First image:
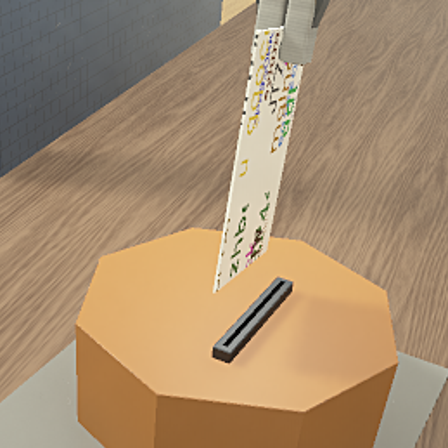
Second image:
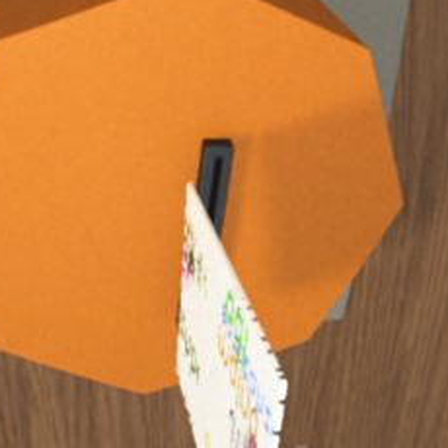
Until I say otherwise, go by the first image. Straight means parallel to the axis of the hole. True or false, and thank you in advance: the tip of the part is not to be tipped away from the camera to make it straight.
False

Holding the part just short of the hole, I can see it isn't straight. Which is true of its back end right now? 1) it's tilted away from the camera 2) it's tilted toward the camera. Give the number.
1

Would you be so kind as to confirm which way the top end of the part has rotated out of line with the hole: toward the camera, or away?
Away

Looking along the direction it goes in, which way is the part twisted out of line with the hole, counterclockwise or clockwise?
It's twisted 3° counterclockwise out of line.

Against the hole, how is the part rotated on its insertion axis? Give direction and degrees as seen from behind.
Anticlockwise 3°

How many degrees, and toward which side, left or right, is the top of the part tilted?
3 degrees, right

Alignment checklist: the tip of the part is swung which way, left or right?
left

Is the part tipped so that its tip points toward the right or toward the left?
Its tip points toward the left.

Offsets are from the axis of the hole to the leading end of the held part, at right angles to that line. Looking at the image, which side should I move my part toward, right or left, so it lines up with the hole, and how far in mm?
Right, 7.7 mm

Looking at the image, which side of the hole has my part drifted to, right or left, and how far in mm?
Left, 7.7 mm

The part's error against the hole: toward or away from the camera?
Away

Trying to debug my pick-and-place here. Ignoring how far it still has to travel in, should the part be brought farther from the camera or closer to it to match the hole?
Closer

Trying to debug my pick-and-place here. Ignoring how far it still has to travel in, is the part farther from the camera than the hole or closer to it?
Farther
